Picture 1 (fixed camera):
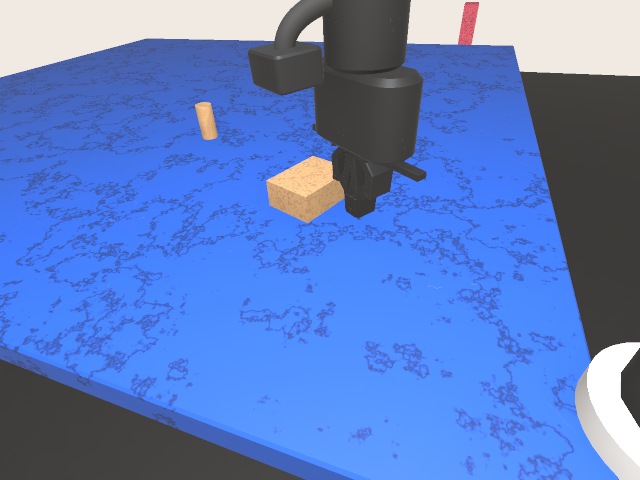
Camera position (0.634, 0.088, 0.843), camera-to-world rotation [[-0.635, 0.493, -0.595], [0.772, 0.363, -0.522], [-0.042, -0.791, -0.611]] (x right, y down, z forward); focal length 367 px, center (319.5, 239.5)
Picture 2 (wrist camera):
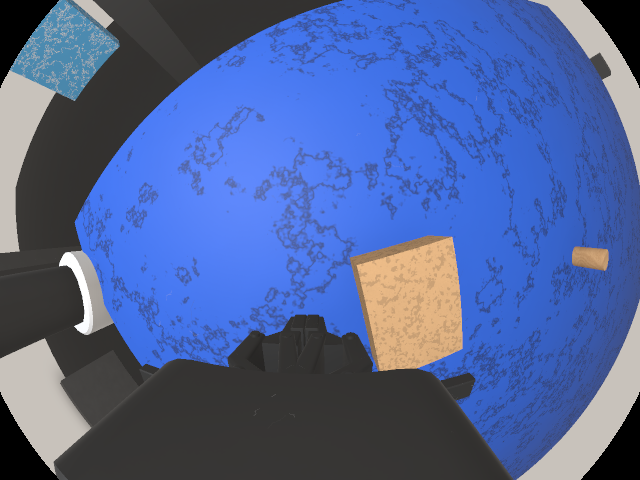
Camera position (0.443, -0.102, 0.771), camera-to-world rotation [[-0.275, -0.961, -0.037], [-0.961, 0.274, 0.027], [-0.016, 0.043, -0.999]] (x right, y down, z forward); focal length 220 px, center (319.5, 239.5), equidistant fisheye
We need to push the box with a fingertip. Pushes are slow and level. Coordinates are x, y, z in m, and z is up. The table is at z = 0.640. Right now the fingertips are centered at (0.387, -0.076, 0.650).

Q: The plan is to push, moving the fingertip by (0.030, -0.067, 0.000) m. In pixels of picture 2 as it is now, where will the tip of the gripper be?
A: (405, 253)

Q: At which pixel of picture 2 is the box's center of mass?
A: (409, 306)

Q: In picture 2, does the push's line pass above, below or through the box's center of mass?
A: Above it

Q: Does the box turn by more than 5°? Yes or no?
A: Yes
